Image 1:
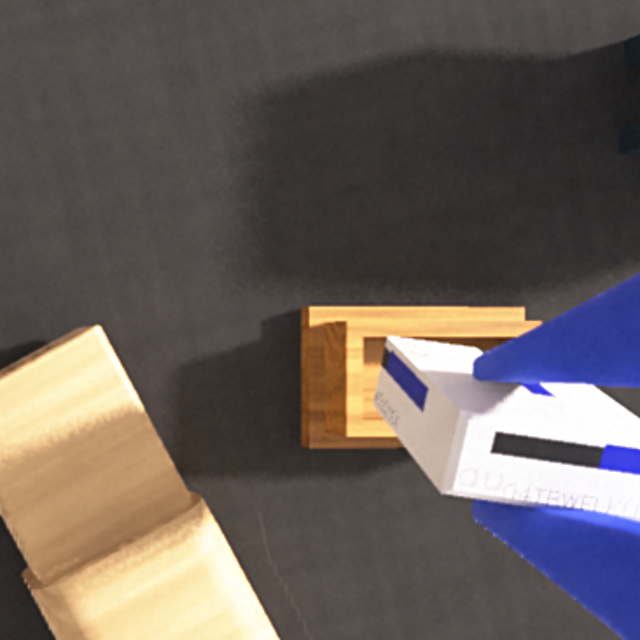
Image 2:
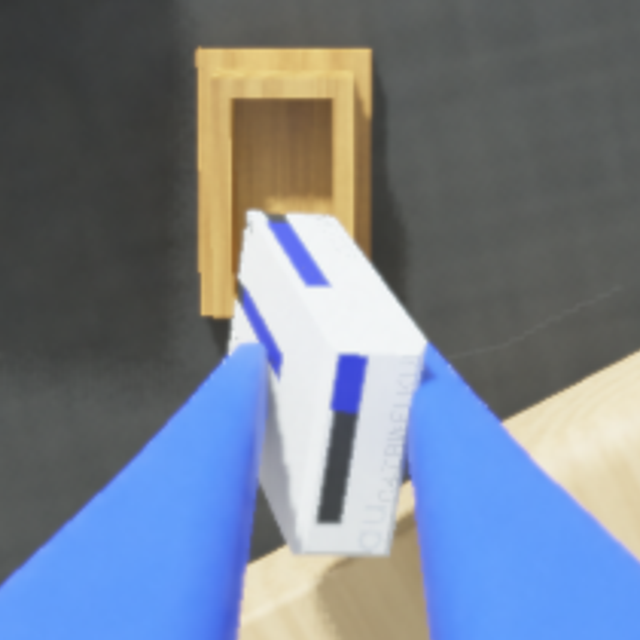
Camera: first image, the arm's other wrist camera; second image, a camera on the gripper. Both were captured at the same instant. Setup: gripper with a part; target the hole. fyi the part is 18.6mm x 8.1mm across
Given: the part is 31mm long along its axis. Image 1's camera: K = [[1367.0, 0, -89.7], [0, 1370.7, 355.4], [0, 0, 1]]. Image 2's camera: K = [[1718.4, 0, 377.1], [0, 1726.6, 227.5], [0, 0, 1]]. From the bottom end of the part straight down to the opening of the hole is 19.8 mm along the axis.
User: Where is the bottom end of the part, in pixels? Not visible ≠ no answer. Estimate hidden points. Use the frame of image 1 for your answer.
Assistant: [461, 380]
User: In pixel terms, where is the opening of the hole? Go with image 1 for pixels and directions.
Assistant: [444, 378]
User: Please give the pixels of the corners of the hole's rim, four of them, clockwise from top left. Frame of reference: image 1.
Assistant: [363, 336], [525, 336], [525, 420], [363, 420]
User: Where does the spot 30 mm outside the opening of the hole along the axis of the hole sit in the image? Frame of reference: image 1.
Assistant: [565, 383]
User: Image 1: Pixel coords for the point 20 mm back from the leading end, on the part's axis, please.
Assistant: [516, 432]
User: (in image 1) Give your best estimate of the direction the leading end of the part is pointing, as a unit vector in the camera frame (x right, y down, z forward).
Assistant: [0.11, -0.24, 0.96]
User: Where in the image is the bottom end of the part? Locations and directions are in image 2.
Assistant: [276, 304]
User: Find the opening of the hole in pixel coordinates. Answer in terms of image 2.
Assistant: [282, 198]
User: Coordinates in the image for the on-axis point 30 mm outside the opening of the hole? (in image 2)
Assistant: [272, 258]
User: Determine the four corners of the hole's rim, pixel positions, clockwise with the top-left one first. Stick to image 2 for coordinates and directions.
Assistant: [230, 97], [333, 98], [333, 297], [232, 297]
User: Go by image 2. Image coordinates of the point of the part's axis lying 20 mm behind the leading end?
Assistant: [326, 393]
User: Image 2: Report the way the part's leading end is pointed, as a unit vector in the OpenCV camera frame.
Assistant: [-0.26, -0.33, 0.91]
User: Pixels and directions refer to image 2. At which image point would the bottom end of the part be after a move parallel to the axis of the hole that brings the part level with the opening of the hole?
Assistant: [282, 260]
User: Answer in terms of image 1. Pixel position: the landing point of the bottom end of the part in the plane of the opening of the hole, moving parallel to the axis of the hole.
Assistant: [393, 378]
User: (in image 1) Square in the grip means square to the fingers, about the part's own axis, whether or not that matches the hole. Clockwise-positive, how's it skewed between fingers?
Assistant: +9°
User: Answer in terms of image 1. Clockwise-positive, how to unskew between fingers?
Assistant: -9°
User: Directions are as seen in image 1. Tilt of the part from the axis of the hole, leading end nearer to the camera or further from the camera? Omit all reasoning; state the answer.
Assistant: Further
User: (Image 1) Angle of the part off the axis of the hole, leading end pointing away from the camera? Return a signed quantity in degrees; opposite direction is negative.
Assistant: 8
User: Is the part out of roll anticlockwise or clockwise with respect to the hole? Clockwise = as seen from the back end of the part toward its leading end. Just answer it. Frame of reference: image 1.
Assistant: Clockwise
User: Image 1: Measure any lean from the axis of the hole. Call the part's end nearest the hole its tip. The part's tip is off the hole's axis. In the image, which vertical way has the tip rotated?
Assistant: Up
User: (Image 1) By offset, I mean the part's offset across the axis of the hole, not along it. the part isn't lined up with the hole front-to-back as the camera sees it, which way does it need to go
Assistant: back, away from the camera
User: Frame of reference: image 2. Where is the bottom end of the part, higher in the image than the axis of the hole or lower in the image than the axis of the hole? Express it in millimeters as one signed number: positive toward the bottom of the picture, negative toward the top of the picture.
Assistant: 6.7
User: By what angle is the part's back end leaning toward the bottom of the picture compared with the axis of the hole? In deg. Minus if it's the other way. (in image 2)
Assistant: 9
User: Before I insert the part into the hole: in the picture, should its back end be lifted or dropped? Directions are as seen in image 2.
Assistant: Lifted
